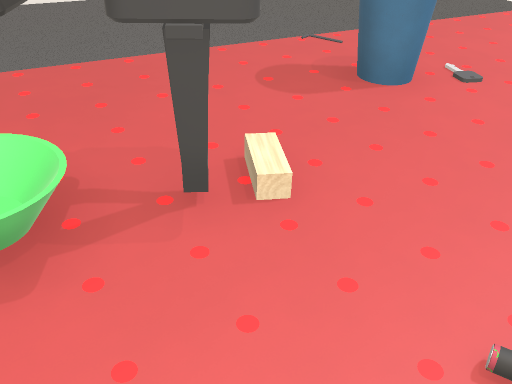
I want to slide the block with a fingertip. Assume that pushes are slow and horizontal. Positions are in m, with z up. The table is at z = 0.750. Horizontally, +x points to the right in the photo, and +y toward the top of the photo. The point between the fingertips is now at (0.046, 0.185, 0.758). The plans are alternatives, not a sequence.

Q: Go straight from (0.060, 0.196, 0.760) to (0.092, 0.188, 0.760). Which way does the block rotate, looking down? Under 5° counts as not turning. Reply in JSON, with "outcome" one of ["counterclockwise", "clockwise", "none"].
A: {"outcome": "counterclockwise"}

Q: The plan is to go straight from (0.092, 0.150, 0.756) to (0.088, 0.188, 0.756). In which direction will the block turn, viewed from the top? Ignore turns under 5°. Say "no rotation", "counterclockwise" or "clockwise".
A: no rotation

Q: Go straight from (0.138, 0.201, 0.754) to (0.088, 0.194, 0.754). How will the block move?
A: It slides, and turns clockwise by about 35° (seen from above).

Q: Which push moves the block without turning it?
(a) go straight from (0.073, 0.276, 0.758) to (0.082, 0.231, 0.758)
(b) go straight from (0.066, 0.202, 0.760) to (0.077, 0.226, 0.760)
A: (a)

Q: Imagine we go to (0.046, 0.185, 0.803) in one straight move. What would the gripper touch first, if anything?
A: Nothing

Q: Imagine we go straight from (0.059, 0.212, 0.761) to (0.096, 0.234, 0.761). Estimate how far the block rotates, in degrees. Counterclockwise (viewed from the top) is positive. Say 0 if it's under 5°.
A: -47

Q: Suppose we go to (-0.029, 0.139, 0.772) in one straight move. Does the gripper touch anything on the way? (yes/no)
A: yes

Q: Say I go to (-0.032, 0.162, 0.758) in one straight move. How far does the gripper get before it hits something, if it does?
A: About 0.058 m
